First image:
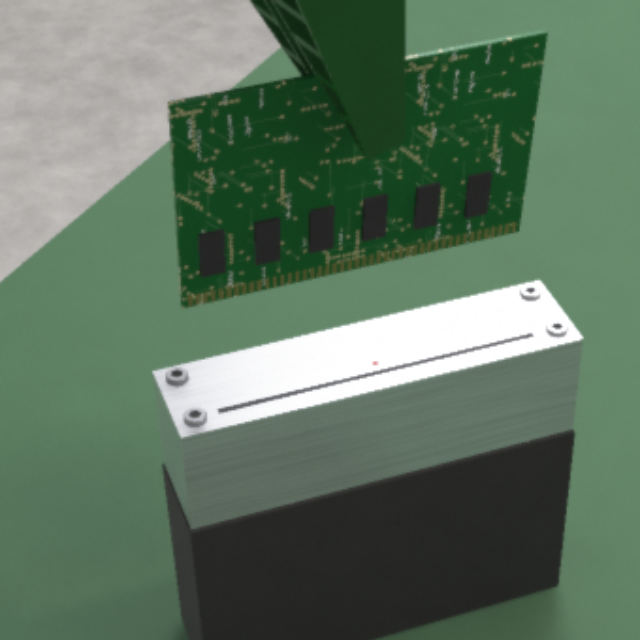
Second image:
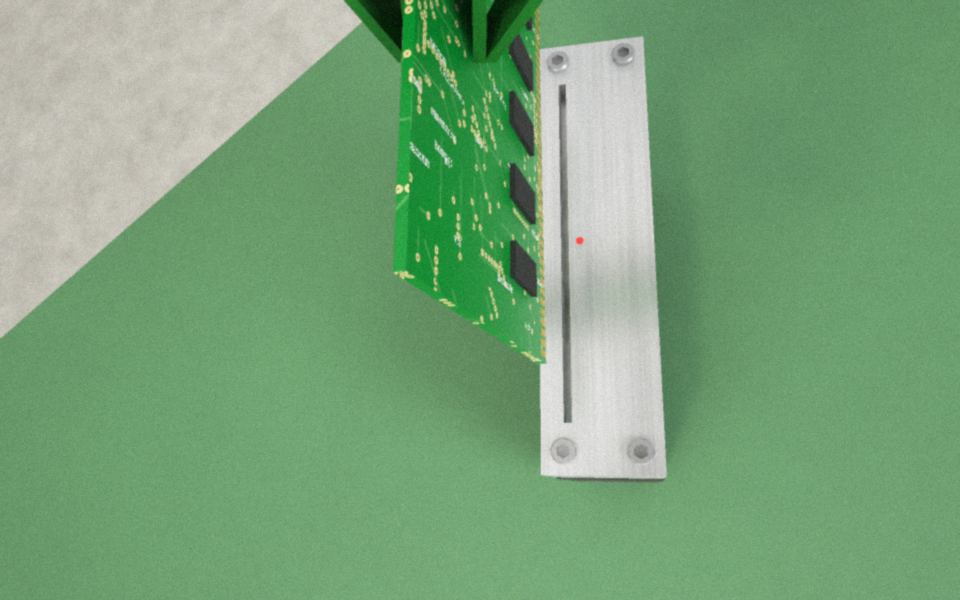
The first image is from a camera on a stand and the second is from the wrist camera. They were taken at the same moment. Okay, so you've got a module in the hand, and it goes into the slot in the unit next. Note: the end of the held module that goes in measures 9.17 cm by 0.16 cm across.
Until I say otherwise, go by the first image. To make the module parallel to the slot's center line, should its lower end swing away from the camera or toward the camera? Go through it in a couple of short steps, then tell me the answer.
Lower end at [354, 267]
30 mm back along its center line: [359, 175]
If it were straight, that would be at [353, 167]
The difference has a component of 7.3 px toward the camera
At about 2.28 px/mm, that's 7.3 / 2.28 = 3.2 mm
Its upper end leans asin(3.2 / 30) = 6° that way, so its lower end points away from the camera
=> toward
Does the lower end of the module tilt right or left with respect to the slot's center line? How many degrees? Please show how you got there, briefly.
Lower end at [354, 267]
30 mm back along its center line: [359, 175]
If it were straight, that would be at [353, 167]
The difference has a component of 5.5 px right
At about 4.13 px/mm, that's 5.5 / 4.13 = 1.3 mm
Its upper end leans asin(1.3 / 30) = 2° that way, so its lower end points left
=> left, 2°
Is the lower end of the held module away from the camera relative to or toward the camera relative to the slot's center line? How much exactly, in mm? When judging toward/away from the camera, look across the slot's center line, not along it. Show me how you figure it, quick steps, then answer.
The first image: lower end at [354, 267], slot at [380, 371]
The second image: lower end at [538, 146], slot at [564, 241]
Let g be the gap along the axis, d the offset away from the first image's camera, and s the offset to the right in the first image
s ≈ -6.5 mm
In the first image it looks 26.7 mm out along the axis: 0.77 g + 0.64 d + 0.01 s = 26.7
In the second image it looks 20.6 mm out along the axis: 0.36 g - 0.54 d - 0.76 s = 20.6
Solving: g = 37.9 mm, d = -3.7 mm
=> toward, 3.7 mm
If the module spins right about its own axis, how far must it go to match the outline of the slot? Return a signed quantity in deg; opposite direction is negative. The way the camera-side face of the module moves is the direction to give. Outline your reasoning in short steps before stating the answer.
Across its lower end, its midline runs from [190, 305] to [509, 232]
Matched to the slot, that would run from [190, 303] to [510, 233]
So it's rolled about 1° right
=> -1
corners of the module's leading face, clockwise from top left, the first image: [189, 302], [508, 230], [511, 234], [191, 307]
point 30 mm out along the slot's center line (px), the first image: [380, 283]
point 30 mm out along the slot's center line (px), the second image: [550, 194]
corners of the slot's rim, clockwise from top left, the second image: [558, 90], [566, 89], [572, 415], [563, 415]
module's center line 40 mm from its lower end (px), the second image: [471, 29]
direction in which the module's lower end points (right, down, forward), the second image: [0.34, 0.25, 0.91]
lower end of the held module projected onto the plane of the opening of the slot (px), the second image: [559, 215]
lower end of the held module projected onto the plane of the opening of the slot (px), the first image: [356, 381]
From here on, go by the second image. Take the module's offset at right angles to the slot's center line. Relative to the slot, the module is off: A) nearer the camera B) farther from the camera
B
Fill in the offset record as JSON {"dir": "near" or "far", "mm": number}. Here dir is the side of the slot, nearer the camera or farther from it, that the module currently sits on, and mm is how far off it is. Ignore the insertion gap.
{"dir": "far", "mm": 7.5}
